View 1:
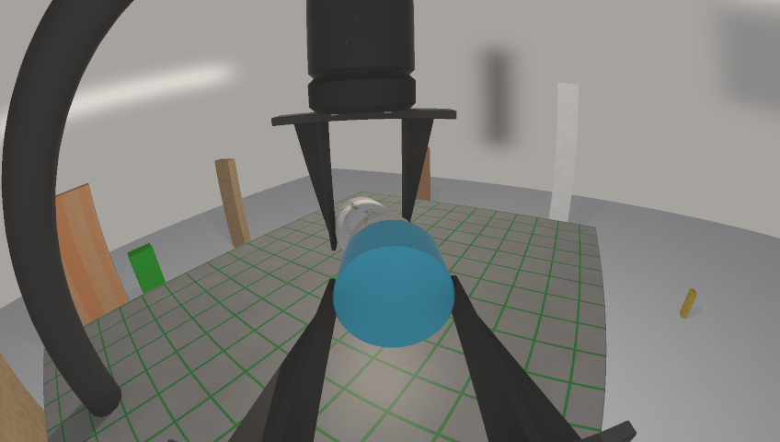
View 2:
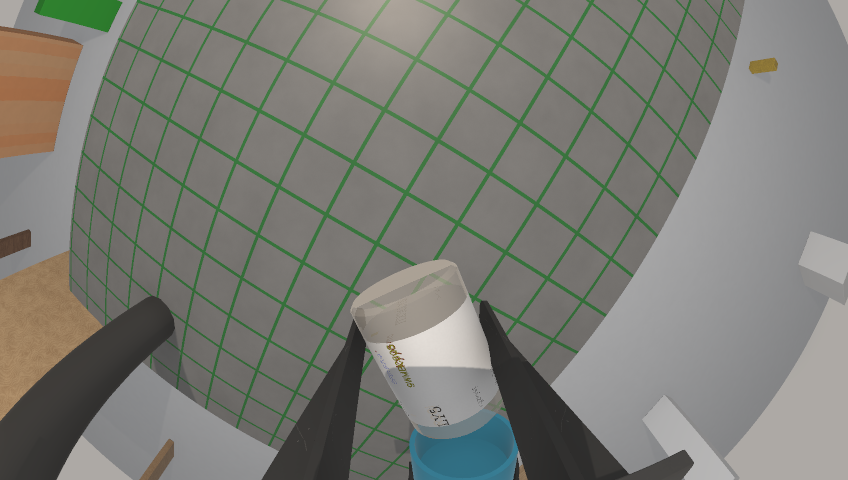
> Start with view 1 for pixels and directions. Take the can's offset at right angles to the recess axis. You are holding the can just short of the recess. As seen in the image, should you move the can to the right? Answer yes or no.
Yes

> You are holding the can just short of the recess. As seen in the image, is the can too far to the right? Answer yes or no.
No

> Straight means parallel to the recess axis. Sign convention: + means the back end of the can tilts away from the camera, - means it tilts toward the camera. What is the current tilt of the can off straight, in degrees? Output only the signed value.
+3

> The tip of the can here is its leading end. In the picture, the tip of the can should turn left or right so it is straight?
left

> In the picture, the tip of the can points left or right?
right
